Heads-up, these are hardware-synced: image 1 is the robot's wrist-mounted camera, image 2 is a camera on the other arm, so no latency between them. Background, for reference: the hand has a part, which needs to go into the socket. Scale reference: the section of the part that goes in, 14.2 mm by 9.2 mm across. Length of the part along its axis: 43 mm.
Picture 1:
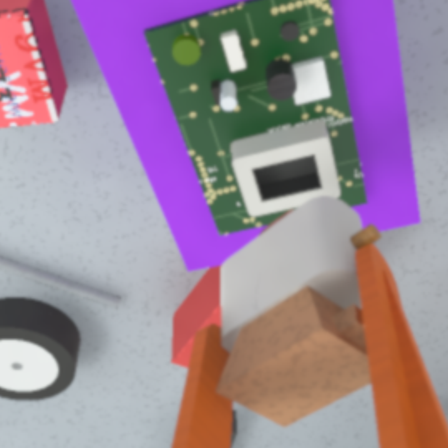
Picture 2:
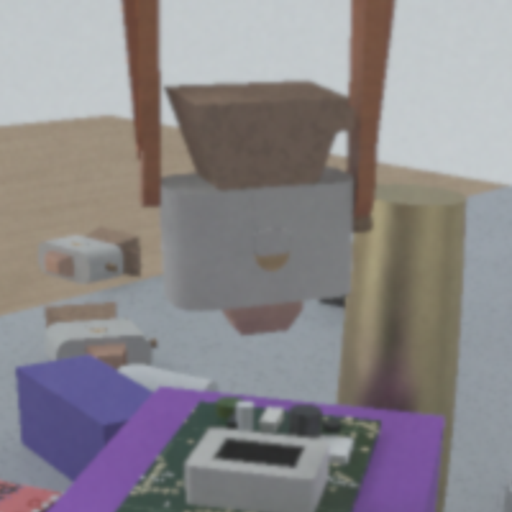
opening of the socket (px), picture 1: [287, 178]
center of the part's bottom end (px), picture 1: [285, 225]
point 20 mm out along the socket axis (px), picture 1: [294, 228]
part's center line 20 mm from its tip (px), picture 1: [292, 290]
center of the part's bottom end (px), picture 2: [259, 328]
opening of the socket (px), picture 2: [259, 452]
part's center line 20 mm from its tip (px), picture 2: [258, 224]
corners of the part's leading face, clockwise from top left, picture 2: [231, 326], [277, 320], [288, 330], [241, 336]
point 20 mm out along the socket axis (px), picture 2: [261, 355]
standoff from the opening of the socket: 23.8 mm
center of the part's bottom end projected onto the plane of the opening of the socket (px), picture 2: [257, 442]
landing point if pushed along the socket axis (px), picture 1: [277, 165]
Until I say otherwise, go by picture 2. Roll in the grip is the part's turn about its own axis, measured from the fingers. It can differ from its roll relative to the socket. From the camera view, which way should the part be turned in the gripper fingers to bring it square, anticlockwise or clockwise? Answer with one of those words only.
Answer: clockwise
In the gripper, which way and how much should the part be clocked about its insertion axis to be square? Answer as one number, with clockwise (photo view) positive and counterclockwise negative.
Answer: 12°
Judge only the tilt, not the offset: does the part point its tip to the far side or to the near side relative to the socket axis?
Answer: far side
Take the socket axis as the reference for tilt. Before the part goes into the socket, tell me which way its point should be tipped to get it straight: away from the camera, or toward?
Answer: Toward
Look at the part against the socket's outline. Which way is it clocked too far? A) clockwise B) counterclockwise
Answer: B
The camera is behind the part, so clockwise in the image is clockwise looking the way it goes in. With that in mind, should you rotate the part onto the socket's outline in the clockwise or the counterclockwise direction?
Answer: Rotate it in the clockwise direction.
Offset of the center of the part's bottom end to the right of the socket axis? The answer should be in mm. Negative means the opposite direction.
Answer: -0.5
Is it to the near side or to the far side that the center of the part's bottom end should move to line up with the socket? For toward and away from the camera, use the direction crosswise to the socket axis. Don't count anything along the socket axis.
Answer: near side
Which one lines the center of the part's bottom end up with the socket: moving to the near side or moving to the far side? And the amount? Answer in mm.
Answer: 5.1 mm to the near side
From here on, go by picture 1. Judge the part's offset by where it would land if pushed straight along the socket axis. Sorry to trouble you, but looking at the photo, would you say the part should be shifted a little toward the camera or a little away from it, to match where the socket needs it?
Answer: away
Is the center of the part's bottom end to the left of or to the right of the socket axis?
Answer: left
